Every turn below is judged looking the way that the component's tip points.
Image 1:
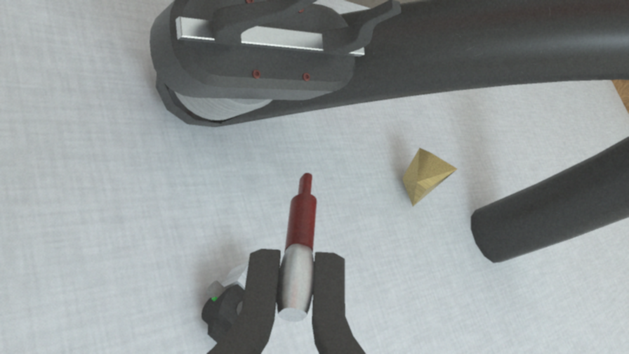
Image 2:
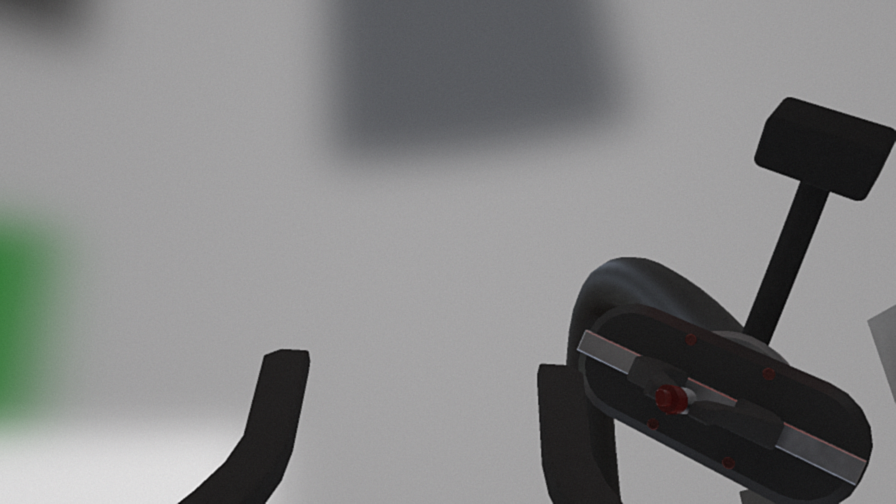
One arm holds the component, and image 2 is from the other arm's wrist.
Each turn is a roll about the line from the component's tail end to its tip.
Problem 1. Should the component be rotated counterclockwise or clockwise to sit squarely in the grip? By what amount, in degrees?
26 degrees counterclockwise
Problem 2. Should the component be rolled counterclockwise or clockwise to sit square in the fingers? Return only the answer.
counterclockwise
